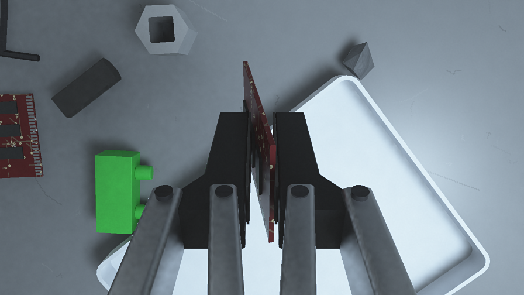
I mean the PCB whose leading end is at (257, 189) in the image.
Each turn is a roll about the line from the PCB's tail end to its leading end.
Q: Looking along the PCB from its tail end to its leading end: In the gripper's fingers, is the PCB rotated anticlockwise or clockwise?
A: anticlockwise
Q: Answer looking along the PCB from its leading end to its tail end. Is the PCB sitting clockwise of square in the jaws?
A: yes
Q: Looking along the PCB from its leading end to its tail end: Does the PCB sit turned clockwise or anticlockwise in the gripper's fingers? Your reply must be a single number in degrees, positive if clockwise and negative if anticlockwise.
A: 10
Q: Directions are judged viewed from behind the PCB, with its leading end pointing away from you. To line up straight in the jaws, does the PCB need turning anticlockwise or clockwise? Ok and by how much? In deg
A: clockwise, 10 degrees
